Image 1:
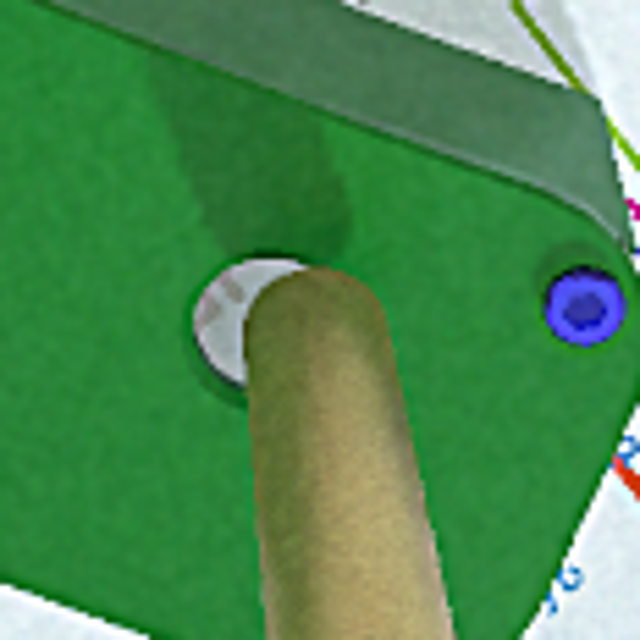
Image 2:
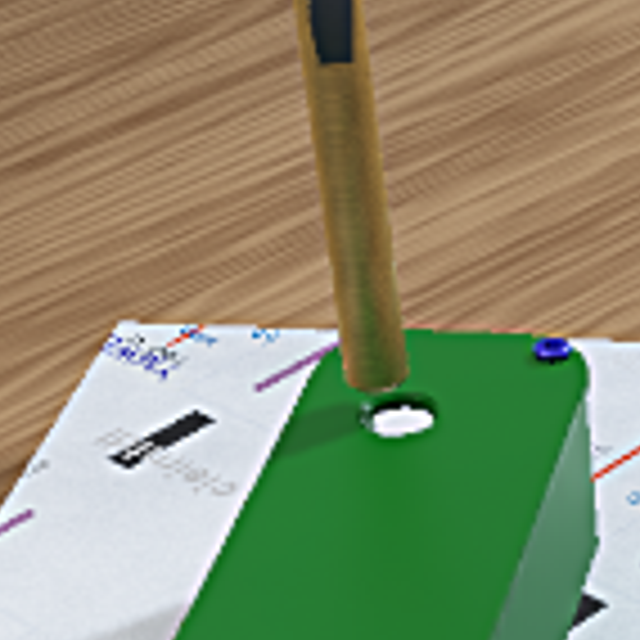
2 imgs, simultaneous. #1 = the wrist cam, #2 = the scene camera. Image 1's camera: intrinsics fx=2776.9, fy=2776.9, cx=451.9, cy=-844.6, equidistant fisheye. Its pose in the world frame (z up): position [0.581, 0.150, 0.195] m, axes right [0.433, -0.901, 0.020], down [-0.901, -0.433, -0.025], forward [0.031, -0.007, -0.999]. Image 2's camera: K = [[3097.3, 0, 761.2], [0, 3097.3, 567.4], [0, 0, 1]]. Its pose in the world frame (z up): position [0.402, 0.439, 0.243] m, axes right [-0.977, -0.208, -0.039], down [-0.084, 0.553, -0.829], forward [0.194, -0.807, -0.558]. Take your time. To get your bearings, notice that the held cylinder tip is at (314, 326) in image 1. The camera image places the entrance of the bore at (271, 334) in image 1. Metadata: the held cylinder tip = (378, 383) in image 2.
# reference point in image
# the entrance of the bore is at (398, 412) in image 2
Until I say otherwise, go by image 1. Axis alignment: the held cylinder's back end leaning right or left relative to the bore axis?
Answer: Right

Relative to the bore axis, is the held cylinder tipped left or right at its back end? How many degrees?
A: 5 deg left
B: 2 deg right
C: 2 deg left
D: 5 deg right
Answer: D

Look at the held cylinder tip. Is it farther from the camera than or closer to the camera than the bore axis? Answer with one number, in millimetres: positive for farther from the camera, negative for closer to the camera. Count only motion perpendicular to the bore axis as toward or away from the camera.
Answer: -2.1

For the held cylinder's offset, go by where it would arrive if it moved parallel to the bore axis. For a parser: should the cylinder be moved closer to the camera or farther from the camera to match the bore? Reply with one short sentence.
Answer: It should be moved farther from the camera.

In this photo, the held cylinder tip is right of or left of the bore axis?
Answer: Right

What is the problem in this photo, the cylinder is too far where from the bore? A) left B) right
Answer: B
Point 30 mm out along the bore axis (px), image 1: (244, 578)
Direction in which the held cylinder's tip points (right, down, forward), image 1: [-0.10, 0.02, 0.99]
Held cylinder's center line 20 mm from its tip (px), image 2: (358, 233)
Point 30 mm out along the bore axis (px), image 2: (372, 194)
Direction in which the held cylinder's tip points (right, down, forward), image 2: [0.06, 0.87, 0.49]
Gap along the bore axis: 3.1 mm
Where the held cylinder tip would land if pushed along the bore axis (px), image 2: (381, 405)
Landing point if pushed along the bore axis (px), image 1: (315, 305)

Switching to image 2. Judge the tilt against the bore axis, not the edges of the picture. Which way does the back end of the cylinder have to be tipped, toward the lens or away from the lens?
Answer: Toward the lens

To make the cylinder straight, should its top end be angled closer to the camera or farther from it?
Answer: It should be angled closer to the camera.
